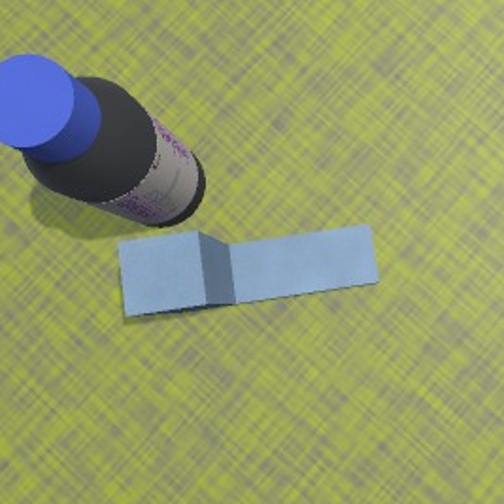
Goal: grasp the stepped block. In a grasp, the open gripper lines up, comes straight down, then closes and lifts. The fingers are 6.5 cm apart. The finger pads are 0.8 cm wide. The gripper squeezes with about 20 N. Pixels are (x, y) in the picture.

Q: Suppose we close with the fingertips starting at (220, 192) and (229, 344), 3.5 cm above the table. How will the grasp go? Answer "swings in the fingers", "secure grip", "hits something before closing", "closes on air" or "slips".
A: secure grip
